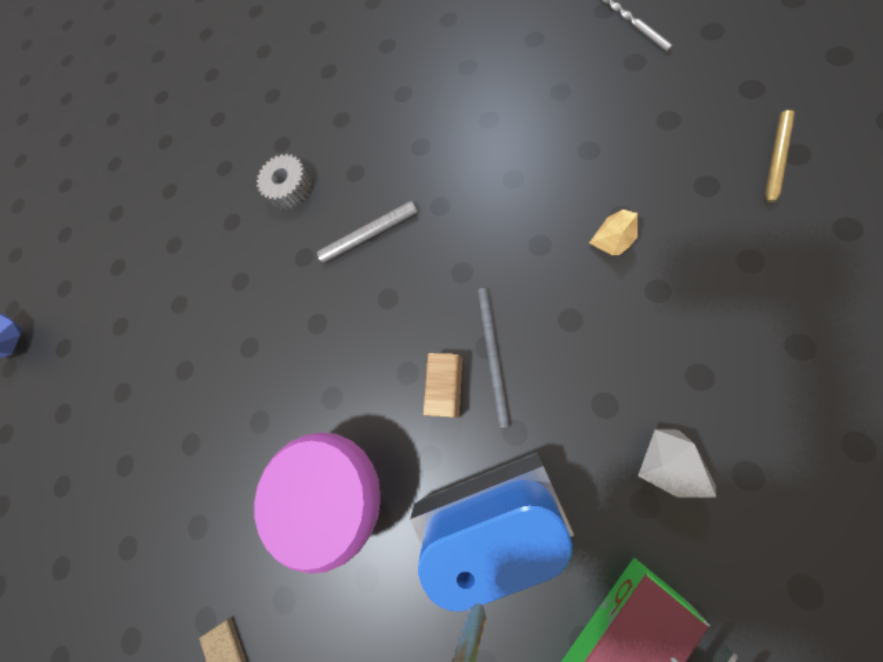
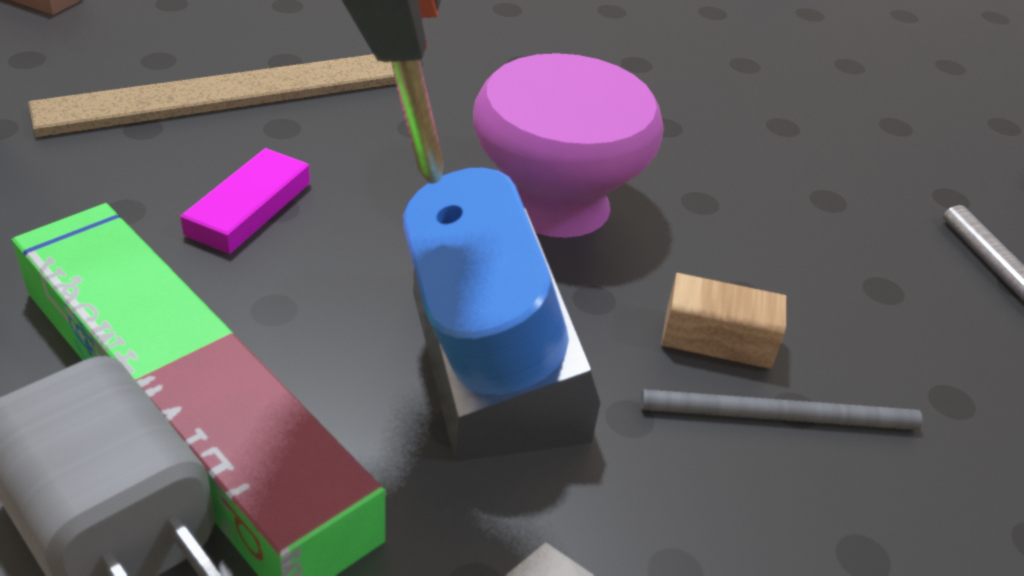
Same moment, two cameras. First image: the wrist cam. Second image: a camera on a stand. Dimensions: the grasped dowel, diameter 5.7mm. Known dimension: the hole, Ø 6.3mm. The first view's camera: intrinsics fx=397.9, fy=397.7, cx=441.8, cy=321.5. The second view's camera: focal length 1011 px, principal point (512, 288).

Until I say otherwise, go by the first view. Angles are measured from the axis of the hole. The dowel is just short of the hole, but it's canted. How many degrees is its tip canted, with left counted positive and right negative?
-13.5°
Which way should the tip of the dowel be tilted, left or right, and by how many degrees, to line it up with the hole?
Left, 13.5 degrees
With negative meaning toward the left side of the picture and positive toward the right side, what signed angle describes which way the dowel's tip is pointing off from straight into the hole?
+13.5°
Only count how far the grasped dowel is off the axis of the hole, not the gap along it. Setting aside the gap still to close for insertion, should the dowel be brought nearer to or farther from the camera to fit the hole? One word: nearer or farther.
farther
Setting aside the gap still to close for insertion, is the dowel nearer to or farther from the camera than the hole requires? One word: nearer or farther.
nearer
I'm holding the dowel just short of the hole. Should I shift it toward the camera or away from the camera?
I should shift it away from the camera.
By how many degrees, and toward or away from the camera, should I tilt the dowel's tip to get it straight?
1.7 degrees, toward the camera.
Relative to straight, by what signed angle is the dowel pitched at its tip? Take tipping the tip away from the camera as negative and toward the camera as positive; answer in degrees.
-1.7°
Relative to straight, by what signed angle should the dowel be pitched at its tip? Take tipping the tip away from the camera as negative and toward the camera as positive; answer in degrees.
+1.7°
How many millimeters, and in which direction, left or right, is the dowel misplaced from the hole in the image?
4.3 mm, right
